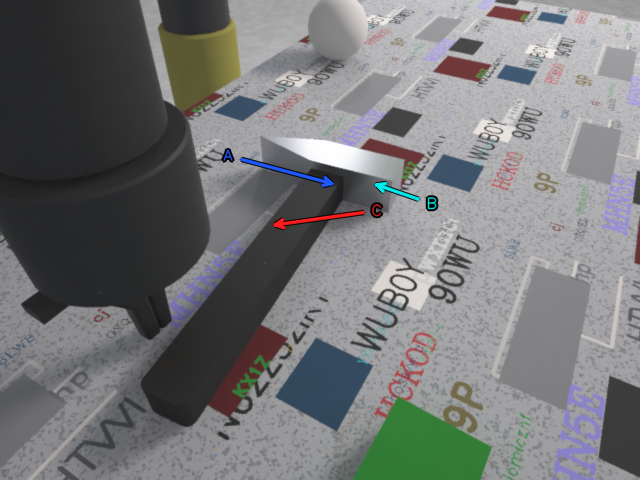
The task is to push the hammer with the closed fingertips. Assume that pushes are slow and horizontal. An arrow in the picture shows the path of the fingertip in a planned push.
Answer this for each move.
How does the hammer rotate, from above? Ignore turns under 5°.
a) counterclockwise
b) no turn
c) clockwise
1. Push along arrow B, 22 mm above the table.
b
